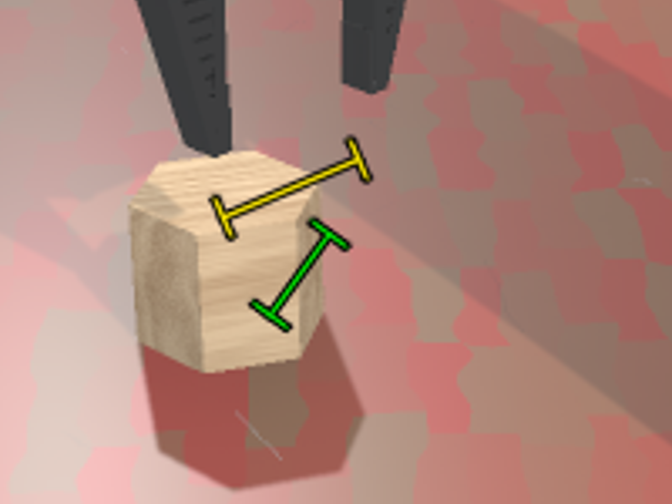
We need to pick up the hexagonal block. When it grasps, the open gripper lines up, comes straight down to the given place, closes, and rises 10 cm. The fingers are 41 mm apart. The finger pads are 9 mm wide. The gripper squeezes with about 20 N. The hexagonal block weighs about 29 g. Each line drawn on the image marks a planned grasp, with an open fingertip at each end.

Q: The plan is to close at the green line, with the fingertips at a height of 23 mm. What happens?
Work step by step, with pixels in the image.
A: Open fingertips: (270, 315) and (329, 234)
Way in: a finger hits the hexagonal block at (318, 184).
Answer: A finger hits the hexagonal block on the way in.
